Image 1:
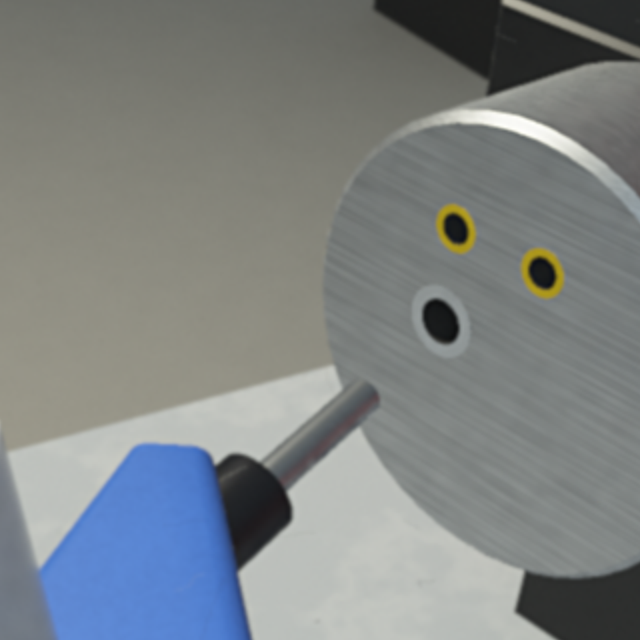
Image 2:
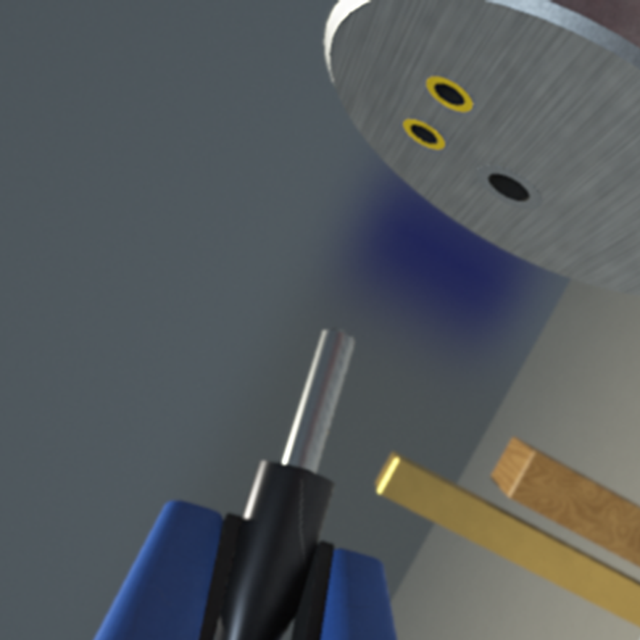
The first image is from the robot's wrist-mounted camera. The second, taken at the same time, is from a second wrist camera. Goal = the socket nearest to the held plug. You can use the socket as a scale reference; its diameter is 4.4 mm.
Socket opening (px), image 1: (542, 273)
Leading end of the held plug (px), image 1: (368, 392)
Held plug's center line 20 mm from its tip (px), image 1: (243, 503)
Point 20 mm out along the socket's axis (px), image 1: (441, 324)
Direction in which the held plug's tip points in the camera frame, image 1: [0.56, -0.57, 0.60]
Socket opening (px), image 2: (449, 94)
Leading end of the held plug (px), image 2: (340, 332)
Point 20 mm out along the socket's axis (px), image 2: (379, 227)
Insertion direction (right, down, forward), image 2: [0.43, -0.89, 0.16]
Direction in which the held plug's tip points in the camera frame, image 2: [0.25, -0.95, 0.21]
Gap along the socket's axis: 34.7 mm
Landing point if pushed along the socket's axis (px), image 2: (465, 93)
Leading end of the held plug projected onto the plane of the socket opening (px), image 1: (555, 292)
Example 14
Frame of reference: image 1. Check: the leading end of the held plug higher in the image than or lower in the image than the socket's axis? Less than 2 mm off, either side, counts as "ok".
Lower
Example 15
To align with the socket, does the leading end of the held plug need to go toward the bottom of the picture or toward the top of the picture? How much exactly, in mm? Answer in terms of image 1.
Up, 2.8 mm
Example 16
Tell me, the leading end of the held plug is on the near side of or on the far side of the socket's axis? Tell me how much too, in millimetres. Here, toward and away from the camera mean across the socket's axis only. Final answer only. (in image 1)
Near side, 0.5 mm
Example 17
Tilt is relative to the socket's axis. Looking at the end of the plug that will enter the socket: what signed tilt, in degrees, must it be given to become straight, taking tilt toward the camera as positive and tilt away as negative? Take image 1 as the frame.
-3°
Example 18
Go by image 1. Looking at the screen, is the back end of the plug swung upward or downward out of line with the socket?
downward
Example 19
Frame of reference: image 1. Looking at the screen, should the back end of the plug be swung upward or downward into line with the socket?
upward
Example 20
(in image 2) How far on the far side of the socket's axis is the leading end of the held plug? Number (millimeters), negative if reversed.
-2.3
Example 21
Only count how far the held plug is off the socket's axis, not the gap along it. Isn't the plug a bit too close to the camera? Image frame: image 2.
Yes
